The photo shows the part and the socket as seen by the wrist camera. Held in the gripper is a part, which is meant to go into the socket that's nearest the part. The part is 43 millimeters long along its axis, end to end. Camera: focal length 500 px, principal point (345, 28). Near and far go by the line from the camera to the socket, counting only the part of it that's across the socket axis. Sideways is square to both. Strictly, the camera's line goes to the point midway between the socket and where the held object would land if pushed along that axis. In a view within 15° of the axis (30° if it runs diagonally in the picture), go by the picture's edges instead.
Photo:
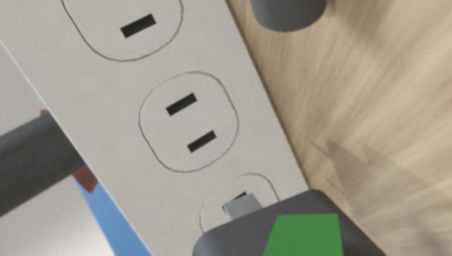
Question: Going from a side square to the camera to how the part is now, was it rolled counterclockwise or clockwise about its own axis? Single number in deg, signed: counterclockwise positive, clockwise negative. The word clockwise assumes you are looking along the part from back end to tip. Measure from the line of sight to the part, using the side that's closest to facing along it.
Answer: -17
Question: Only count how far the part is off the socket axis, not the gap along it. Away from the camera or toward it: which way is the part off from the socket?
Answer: away
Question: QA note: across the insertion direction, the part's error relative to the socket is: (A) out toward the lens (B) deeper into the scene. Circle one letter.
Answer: B
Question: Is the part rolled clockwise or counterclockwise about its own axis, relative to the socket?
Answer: clockwise
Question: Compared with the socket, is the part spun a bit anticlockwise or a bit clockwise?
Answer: clockwise
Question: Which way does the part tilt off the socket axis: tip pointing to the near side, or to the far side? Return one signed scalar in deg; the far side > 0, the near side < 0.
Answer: 6
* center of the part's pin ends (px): (242, 226)
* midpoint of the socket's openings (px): (192, 123)
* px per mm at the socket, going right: 4.1
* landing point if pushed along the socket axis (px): (195, 154)
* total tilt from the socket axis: 6°
